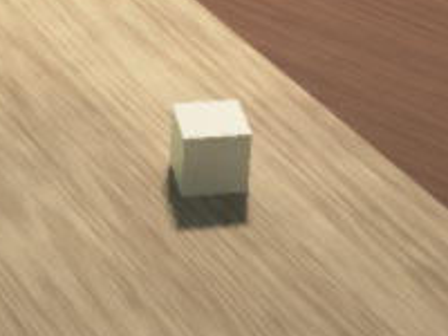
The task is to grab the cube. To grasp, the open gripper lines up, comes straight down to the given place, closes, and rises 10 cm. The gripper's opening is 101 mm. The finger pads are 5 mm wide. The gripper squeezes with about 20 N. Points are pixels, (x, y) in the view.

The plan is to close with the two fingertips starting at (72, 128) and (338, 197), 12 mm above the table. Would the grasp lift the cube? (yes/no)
no
